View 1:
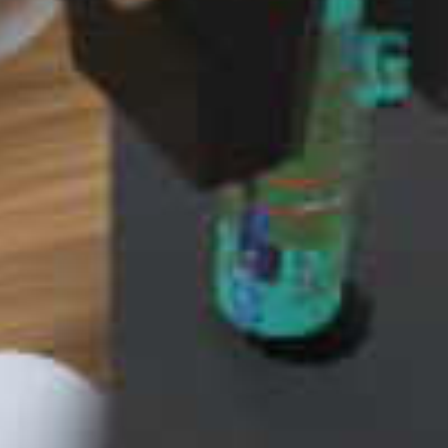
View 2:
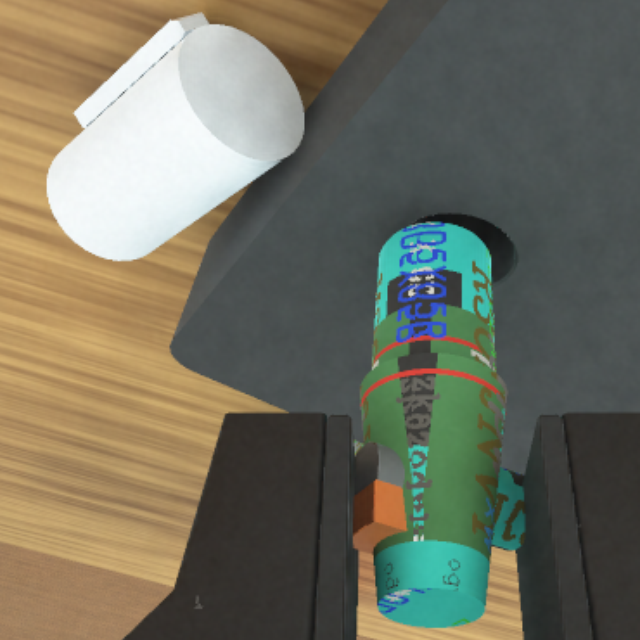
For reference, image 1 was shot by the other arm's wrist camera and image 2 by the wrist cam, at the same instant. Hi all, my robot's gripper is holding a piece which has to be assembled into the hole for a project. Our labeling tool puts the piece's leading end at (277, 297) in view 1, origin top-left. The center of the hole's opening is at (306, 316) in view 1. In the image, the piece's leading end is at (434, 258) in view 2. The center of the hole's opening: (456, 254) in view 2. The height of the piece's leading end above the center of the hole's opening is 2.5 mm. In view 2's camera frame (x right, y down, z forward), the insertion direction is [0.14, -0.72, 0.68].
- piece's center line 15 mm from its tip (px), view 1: (288, 182)
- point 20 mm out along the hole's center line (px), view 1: (308, 170)
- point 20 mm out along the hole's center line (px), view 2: (438, 399)
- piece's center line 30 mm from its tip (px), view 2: (432, 501)
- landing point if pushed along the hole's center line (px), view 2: (437, 242)
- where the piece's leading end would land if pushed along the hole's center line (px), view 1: (277, 314)
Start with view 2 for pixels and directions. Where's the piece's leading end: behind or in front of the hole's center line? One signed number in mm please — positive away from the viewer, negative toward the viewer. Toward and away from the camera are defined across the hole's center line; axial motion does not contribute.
-1.9
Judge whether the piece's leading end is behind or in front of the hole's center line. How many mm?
in front, 1.9 mm
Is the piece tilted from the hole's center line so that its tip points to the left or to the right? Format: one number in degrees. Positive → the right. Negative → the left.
-5.9
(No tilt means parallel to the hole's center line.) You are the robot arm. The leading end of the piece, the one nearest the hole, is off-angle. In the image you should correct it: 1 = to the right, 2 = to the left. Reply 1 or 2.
1
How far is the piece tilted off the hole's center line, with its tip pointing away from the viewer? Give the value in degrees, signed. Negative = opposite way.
1.1
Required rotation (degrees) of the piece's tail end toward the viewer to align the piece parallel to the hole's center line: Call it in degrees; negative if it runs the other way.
-1.1
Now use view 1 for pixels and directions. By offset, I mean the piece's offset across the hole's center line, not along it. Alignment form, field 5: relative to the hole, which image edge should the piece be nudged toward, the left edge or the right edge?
Right edge
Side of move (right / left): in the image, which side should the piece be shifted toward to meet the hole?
Right
